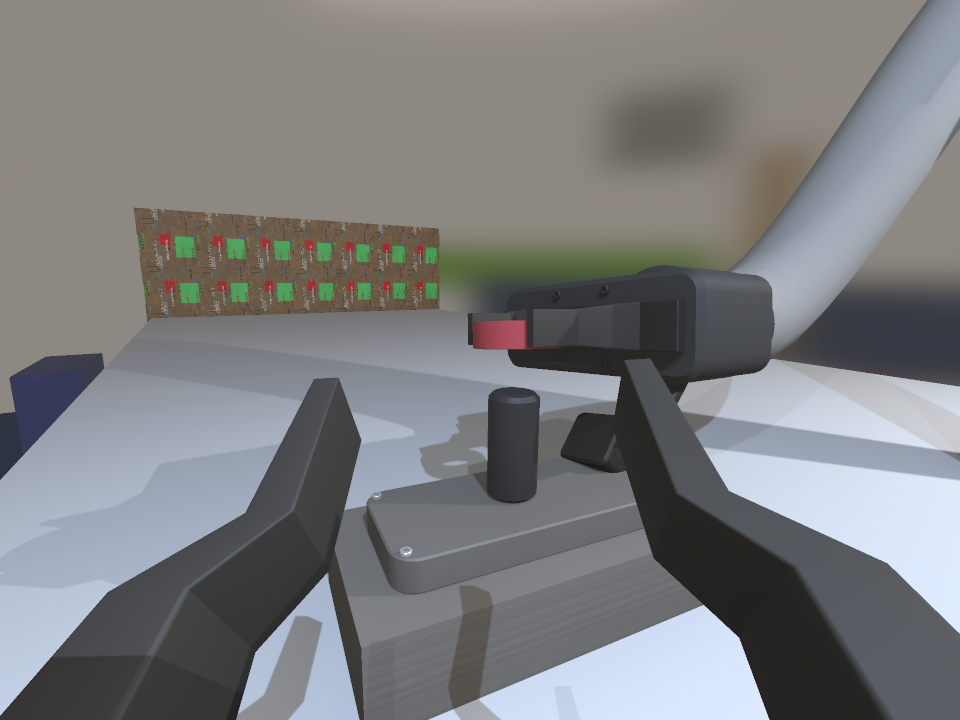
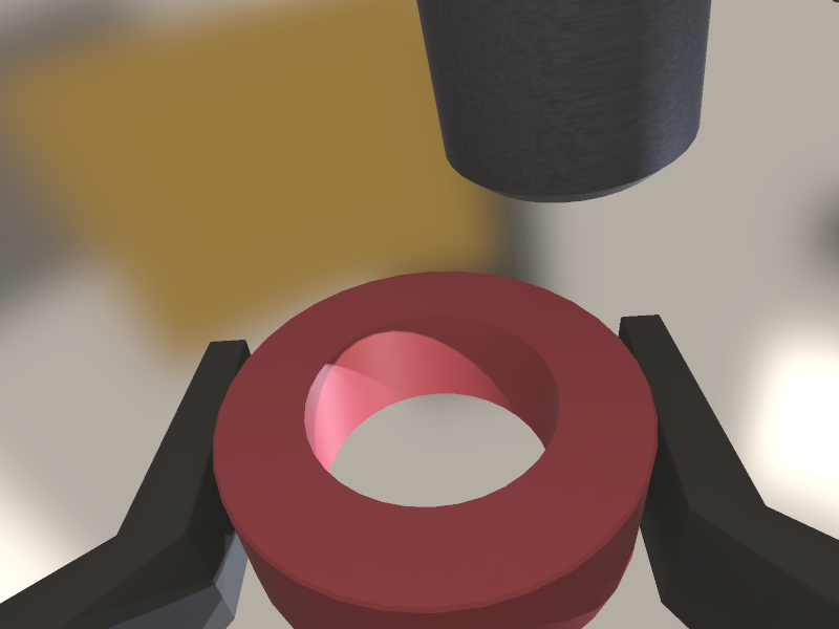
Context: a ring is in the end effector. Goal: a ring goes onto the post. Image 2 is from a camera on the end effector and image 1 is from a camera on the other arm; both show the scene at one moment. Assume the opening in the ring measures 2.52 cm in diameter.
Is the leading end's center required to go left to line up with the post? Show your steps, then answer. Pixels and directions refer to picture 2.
Leading end at (430, 397), post at (567, 146)
Gap along the axis ≈ 16.9 mm
Pushed straight on, it lands at (393, 265)
Its miss has a component of 188.6 px left
Scale that way ≈ 11.33 px/mm
Offset = 188.6 / 11.33 = 16.6 mm
Answer: no
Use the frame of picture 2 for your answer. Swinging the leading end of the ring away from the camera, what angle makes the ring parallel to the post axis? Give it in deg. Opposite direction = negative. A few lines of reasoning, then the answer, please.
Leading end at (430, 397)
10 mm back along its center line: (437, 460)
If it were straight, that would be at (447, 456)
The difference has a component of 3.1 px towards the camera
At about 7.63 px/mm, that's 3.1 / 7.63 = 0.4 mm
Its rear end leans asin(0.4 / 10) = 2° that way, so its leading end points away from the camera
Answer: -2
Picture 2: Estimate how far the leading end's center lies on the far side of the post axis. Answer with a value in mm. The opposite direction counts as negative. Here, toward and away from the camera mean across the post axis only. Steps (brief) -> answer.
Picture 2: leading end at (430, 397), post at (567, 146)
Picture 1: leading end at (517, 347), post at (514, 392)
Let g be the gap along the axis, d the offset away from picture 2's camera, and s the offset to the right in picture 2
s ≈ -16.7 mm
In picture 2 it looks 22.8 mm out along the axis: 0.87 g - 0.48 d - 0.07 s = 22.8
In picture 1 it looks 0.8 mm across the axis (right is positive): -0.78 d + 0.62 s = 0.8
Solving: g = 17.0 mm, d = -14.3 mm
Answer: -14.3
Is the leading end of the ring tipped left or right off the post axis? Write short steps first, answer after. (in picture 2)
Leading end at (430, 397)
10 mm back along its center line: (437, 460)
If it were straight, that would be at (447, 456)
The difference has a component of 10.0 px left
At about 9.1 px/mm, that's 10.0 / 9.1 = 1.1 mm
Its rear end leans asin(1.1 / 10) = 6° that way, so its leading end points right
Answer: right
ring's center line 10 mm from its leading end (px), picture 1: (516, 326)
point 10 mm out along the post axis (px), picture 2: (571, 231)
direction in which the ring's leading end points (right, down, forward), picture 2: [-0.08, -0.77, -0.64]
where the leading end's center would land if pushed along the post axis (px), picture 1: (516, 381)
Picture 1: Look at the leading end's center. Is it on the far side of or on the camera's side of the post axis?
far side
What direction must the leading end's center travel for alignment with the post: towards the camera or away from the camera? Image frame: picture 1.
towards
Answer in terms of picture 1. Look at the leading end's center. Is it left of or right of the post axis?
right
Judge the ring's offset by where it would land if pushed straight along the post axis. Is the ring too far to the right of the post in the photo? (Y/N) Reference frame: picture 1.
Y
